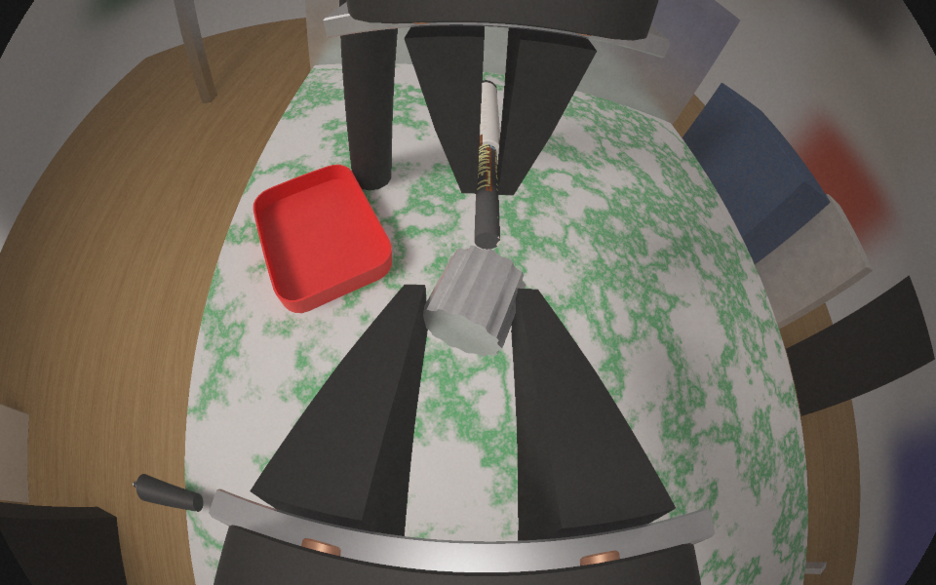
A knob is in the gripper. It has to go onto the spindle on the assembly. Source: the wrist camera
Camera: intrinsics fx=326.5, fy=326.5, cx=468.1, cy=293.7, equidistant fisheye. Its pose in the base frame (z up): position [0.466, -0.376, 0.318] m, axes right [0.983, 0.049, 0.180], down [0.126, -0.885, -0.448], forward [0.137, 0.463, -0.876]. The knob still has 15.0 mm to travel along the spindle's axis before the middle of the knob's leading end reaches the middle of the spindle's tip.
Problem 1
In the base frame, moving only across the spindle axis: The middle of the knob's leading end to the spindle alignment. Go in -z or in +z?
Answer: -z

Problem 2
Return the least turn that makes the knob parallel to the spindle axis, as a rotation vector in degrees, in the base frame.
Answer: [-4, 1, 20]

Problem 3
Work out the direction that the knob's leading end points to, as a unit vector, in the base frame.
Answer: [0.33, 0.94, 0.01]

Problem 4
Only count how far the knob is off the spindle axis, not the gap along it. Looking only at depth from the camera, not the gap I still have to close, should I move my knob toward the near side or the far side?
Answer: Toward the far side.

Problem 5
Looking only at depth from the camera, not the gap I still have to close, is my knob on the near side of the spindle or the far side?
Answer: It's on the near side.

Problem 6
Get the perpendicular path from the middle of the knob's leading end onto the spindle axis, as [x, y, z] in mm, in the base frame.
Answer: [0.4, -0.1, -1.8]
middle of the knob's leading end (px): (487,273)
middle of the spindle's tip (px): (487,241)
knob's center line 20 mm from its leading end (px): (462,328)
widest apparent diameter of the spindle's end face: 26 px
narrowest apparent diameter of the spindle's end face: 17 px
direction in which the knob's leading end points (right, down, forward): [0.38, -0.80, 0.48]
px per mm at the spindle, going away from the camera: 1.9
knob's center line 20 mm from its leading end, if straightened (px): (486,332)
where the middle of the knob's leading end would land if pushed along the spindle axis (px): (487,237)
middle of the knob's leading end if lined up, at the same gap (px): (487,277)
